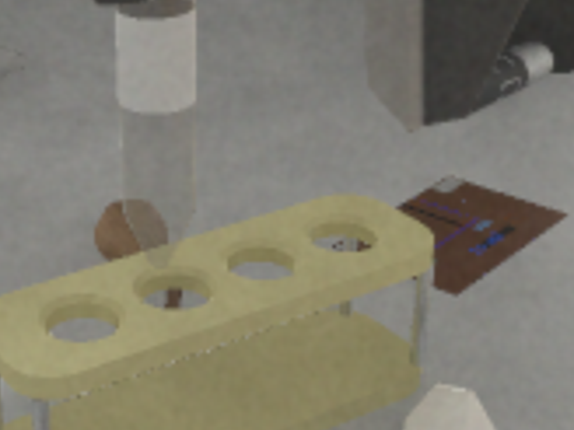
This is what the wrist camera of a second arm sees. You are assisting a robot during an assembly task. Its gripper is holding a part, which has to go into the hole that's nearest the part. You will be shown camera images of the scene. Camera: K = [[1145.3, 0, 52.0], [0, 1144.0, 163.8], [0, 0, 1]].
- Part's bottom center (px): (159, 264)
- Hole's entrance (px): (175, 286)
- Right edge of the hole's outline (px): (211, 286)
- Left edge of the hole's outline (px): (139, 286)
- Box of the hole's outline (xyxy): [139, 268, 211, 305]
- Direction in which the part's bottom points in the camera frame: [0.05, 0.90, 0.43]
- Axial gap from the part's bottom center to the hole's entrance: 12 mm
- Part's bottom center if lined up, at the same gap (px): (174, 249)
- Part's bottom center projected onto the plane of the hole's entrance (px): (160, 302)
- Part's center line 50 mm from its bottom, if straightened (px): (157, 100)
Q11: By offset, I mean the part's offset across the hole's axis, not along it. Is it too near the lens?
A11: Yes
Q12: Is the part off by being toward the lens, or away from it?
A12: Toward the lens, 8 mm.
